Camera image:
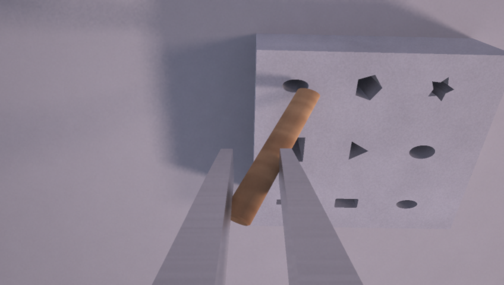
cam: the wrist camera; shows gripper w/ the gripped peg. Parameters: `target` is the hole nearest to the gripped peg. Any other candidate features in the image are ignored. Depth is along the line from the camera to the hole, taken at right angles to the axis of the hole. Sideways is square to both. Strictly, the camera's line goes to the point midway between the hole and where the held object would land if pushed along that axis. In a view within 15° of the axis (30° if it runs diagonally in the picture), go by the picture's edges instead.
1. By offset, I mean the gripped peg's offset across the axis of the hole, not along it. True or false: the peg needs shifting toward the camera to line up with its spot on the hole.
True
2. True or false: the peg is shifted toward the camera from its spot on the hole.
False
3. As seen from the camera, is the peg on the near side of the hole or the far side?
far
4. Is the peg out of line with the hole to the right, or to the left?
right
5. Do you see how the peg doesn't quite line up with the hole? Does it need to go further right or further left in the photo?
It needs to go further left.
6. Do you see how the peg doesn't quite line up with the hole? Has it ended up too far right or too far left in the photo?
It's ended up too far right.
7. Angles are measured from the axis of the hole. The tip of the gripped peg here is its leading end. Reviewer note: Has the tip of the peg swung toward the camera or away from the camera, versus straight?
The tip has swung 11° toward the camera.
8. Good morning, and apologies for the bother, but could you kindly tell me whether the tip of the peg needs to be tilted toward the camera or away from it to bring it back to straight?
Away
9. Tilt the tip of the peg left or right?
Left
